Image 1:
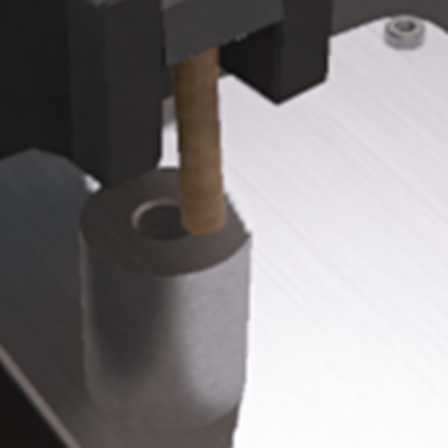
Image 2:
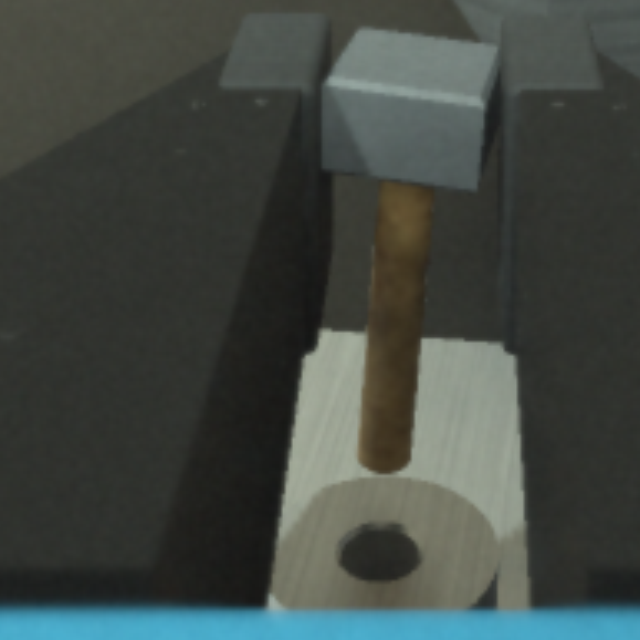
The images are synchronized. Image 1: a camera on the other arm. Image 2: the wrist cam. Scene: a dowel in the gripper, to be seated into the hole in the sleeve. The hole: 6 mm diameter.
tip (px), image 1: [203, 223]
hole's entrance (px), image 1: [165, 219]
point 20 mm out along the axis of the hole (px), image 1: [165, 61]
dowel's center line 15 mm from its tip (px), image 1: [197, 108]
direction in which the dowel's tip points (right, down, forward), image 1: [0.16, 0.71, 0.69]
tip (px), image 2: [383, 461]
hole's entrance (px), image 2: [380, 551]
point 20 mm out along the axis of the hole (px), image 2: [380, 311]
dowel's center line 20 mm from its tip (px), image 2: [403, 228]
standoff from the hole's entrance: 3.4 mm
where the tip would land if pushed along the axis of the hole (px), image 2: [383, 499]
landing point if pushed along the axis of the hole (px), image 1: [203, 249]
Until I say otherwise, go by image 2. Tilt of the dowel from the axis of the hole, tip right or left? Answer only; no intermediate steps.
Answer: left
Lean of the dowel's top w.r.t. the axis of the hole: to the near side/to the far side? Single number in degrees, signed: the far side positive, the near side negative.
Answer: 0.4
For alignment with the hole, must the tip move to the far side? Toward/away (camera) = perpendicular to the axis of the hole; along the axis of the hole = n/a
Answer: no
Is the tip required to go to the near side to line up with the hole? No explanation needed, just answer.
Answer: yes
